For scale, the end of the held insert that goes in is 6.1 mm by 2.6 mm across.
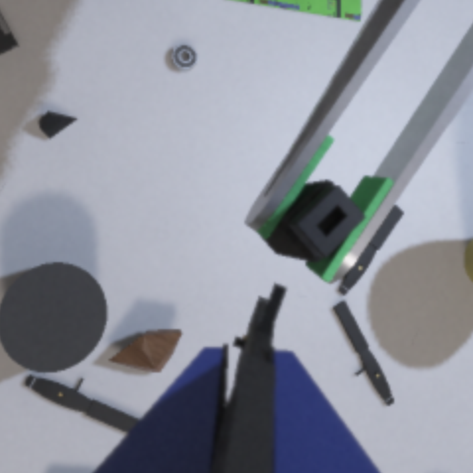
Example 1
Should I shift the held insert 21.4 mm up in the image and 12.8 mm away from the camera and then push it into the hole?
No. Tilt the held insert's tail end 11° up in the image and 13° away from the camera, pivoting on its tip. Twist it 29° clockwise, as seen from its tail end. Then make that move, and slide it straight in.
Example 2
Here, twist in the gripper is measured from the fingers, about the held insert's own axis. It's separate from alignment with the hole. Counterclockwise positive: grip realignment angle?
+17°
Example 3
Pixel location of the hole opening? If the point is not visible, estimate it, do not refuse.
(332,220)
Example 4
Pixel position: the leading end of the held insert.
(260,310)
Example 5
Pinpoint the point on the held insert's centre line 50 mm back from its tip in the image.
(245,418)
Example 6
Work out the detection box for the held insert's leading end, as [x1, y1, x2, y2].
[251, 297, 268, 323]
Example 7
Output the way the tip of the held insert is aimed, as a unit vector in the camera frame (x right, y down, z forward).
[0.03, 0.04, 1.00]
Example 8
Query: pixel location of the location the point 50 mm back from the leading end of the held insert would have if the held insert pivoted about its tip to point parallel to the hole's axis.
(348,362)
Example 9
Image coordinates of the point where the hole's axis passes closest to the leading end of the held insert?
(339,220)
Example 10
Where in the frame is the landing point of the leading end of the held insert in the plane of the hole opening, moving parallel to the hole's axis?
(254,307)
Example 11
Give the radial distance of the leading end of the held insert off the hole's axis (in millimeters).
24.9 mm
